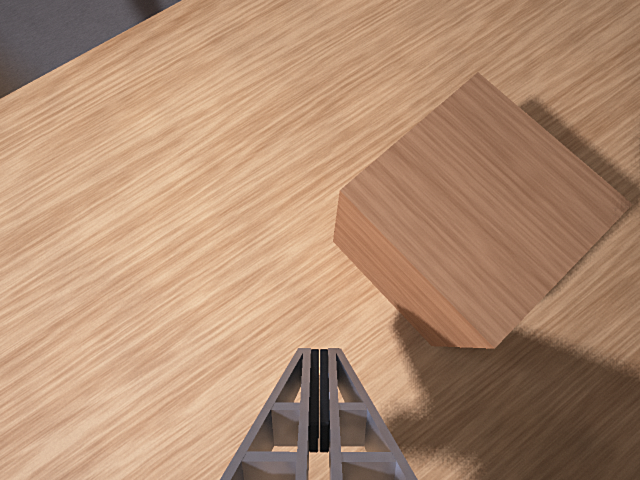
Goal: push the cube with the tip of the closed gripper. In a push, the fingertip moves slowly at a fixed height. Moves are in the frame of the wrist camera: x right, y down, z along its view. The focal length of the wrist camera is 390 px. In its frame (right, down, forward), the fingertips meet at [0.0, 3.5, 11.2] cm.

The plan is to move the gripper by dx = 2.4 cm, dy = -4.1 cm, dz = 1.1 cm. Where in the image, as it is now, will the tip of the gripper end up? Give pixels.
[397, 219]

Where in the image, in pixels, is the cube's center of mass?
[451, 226]

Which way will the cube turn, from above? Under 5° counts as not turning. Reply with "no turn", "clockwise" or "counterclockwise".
clockwise

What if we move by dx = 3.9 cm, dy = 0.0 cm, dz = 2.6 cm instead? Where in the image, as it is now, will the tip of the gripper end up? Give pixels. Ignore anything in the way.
[428, 339]
